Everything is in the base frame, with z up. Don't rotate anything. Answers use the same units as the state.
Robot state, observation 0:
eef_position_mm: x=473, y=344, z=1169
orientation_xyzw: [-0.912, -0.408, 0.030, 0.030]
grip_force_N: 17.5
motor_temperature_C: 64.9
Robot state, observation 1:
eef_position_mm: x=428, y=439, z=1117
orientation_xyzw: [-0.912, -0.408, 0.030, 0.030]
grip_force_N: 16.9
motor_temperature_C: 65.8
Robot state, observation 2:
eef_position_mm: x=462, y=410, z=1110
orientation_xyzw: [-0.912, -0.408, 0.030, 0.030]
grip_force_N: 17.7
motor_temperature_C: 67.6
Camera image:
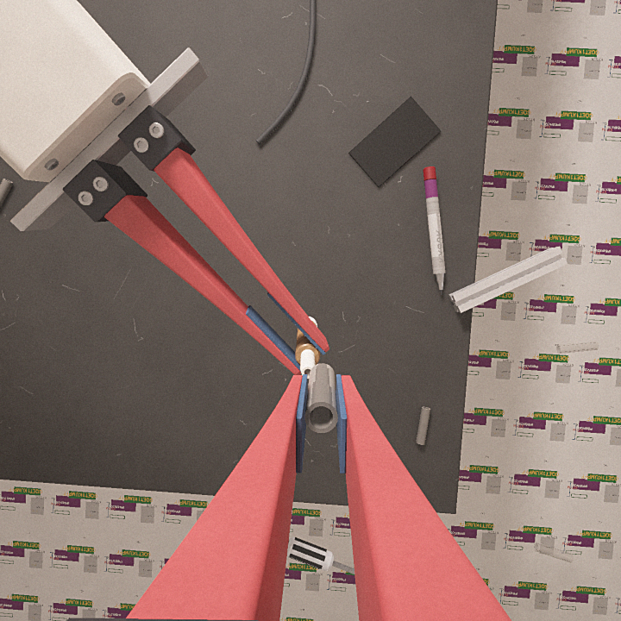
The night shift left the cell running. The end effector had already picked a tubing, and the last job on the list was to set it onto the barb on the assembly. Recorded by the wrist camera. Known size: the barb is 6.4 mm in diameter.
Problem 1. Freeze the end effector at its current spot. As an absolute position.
x=462, y=410, z=1110
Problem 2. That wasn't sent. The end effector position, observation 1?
x=428, y=439, z=1117
